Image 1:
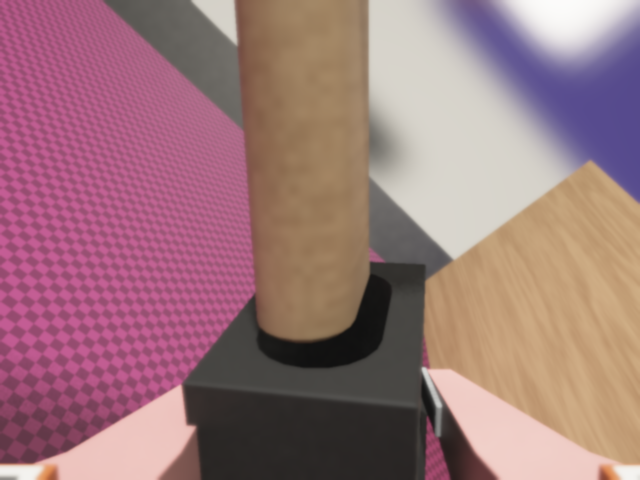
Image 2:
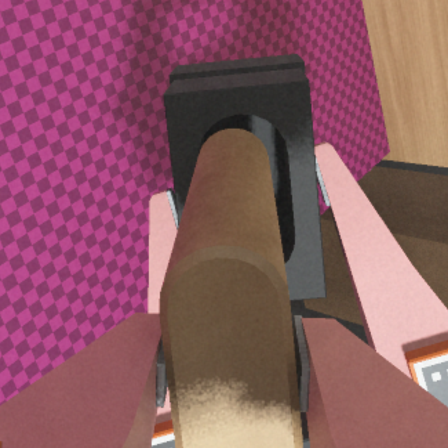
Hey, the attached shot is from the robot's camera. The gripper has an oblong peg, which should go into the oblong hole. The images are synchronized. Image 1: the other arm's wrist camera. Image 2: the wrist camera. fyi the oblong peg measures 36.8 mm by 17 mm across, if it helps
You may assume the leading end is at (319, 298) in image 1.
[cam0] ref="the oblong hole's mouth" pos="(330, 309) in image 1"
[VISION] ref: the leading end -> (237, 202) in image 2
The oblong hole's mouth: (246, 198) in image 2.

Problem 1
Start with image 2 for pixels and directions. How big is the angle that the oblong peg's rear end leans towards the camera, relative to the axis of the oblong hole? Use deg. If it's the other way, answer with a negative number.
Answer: 0.0

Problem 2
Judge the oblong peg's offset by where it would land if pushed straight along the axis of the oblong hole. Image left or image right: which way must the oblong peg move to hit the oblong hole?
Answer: Image right

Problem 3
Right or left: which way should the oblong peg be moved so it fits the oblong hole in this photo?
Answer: right

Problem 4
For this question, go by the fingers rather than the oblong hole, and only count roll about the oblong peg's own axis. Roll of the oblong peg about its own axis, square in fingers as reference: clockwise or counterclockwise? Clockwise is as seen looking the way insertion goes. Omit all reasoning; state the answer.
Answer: Counterclockwise

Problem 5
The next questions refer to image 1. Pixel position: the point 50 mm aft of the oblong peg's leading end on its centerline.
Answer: (309, 18)

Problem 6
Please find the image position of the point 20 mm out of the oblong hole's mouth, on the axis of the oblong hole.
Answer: (328, 209)

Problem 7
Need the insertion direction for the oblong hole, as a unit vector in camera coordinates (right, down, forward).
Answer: [0.02, 0.95, 0.30]

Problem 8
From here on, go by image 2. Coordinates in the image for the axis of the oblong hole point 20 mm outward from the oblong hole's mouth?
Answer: (247, 224)

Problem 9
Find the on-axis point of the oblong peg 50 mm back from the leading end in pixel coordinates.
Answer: (235, 284)

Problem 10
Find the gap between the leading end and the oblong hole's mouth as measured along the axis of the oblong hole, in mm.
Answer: 2.2 mm

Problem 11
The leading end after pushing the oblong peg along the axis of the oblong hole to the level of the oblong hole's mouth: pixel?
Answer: (237, 199)

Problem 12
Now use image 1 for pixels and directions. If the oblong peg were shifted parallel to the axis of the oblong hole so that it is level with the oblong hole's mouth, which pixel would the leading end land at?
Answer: (319, 308)
